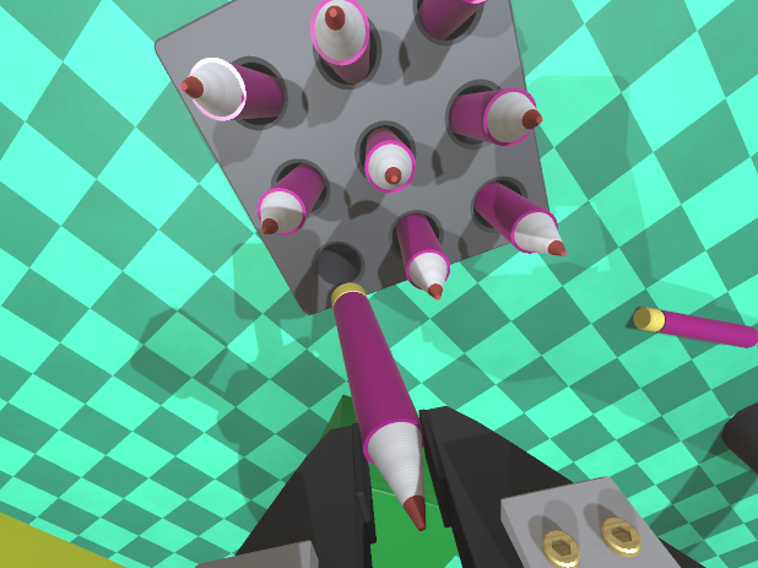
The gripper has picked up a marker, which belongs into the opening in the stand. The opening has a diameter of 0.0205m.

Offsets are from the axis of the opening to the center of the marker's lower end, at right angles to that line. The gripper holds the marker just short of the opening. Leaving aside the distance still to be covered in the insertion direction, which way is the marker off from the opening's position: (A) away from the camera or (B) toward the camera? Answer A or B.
A

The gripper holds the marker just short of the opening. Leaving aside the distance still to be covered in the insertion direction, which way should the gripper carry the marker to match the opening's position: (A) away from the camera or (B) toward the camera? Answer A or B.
B

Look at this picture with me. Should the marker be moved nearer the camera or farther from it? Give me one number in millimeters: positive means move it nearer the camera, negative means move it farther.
+9.0 mm

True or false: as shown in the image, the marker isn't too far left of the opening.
True

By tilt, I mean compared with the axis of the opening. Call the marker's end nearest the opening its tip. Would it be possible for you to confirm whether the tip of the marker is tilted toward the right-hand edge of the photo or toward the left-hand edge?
It is tilted toward the left-hand edge.

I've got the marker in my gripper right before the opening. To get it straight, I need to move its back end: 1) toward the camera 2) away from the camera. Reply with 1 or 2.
2

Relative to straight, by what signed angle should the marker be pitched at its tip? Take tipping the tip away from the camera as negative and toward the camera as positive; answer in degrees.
+4°
